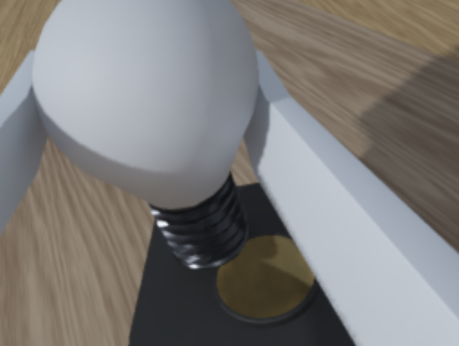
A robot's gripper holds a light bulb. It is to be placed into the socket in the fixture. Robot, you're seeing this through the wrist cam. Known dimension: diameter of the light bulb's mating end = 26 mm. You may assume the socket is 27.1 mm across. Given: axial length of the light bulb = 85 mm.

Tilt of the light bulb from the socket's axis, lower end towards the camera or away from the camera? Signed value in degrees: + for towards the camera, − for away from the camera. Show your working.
Lower end at [209, 236]
50 mm back along its center line: [156, 105]
If it were straight, that would be at [147, 104]
The difference has a component of 3.3 px towards the camera
At about 1.84 px/mm, that's 3.3 / 1.84 = 1.8 mm
Its top leans asin(1.8 / 50) = 2° that way, so its lower end points away from the camera
Answer: -2

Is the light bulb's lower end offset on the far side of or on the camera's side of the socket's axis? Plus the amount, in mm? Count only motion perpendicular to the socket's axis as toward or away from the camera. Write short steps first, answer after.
Lower end at [209, 236], socket at [264, 273]
Gap along the axis ≈ 3.3 mm
Pushed straight in, it lands at [212, 244]
Its miss has a component of 47.0 px away from the camera
Scale that way ≈ 2.67 px/mm
Offset = 47.0 / 2.67 = 17.6 mm
Answer: 17.6 mm to the far side

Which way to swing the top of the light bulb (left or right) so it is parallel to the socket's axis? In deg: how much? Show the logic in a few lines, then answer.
Lower end at [209, 236]
50 mm back along its center line: [156, 105]
If it were straight, that would be at [147, 104]
The difference has a component of 8.0 px right
At about 3.9 px/mm, that's 8.0 / 3.9 = 2.1 mm
Its top leans asin(2.1 / 50) = 2° that way, so its lower end points left
Answer: 2° left
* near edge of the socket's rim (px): [283, 313]
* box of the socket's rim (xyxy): [217, 235, 314, 317]
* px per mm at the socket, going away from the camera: 3.0
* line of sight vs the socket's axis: 41°
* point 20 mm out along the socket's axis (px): [243, 223]
